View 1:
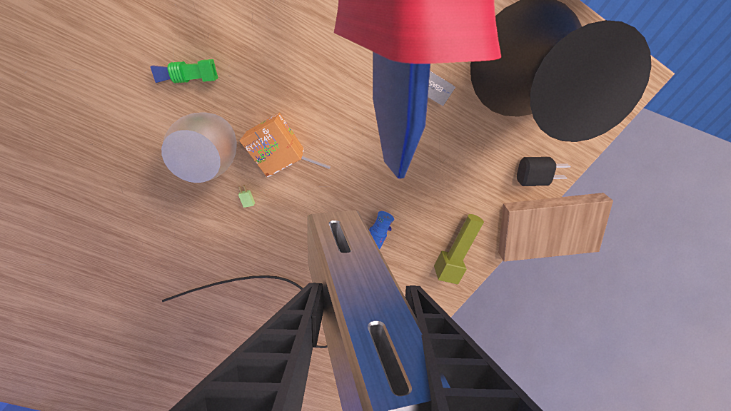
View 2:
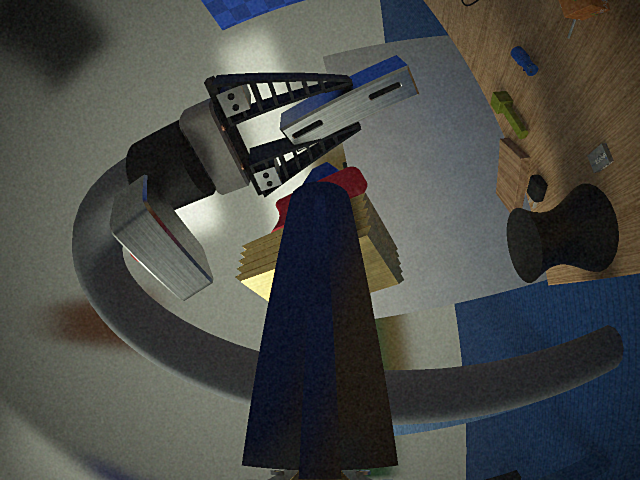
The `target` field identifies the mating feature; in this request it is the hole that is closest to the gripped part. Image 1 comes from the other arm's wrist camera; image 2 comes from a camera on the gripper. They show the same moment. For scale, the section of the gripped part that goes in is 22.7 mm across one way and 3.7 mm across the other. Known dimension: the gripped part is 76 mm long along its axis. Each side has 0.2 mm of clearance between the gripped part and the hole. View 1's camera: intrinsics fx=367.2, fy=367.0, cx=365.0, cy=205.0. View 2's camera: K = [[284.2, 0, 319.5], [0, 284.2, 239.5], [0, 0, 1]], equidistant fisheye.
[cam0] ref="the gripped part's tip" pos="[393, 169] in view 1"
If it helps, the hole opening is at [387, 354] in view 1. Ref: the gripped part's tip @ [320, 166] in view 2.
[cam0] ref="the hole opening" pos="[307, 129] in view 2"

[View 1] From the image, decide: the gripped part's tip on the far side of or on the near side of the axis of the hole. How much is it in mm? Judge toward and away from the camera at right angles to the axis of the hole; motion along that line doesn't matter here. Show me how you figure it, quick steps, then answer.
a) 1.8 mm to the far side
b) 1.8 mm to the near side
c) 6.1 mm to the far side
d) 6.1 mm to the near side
View 1: tip at [393, 169], hole at [387, 354]
View 2: tip at [320, 166], hole at [307, 129]
Let g be the gap along the axis, d the offset away from view 1's camera, and s the offset to the right in view 1
s ≈ -3.8 mm
In view 1 it looks 37.4 mm out along the axis: 0.66 g + 0.76 d + 0.02 s = 37.4
In view 2 it looks 5.8 mm across the axis (right is positive): 1.0 d + 0.08 s = 5.8
Solving: g = 49.8 mm, d = 6.1 mm
Final answer: c
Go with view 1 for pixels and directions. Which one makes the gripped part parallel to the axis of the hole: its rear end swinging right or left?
Right
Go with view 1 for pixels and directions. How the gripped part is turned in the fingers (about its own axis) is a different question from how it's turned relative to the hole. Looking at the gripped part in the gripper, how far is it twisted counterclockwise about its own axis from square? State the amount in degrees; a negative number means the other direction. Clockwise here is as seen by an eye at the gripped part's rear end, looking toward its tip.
30
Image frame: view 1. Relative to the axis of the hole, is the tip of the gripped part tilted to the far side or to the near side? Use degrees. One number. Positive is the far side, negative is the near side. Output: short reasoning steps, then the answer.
If it were straight, the gripped part would be seen about 69° from end-on
It's seen about 65° from end-on
Its rear end leans 69 - 65 = 4° to the near side, so its tip points to the far side
Final answer: 4
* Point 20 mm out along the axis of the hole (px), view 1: [395, 296]
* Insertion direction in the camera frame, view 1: [-0.06, 0.88, 0.46]
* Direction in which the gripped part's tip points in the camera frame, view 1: [0.00, 0.86, 0.51]
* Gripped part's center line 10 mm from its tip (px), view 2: [320, 176]
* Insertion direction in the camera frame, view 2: [-0.07, -0.78, 0.62]
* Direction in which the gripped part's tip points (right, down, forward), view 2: [0.00, -0.75, 0.66]
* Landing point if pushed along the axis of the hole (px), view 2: [315, 123]
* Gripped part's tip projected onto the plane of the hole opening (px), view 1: [375, 335]
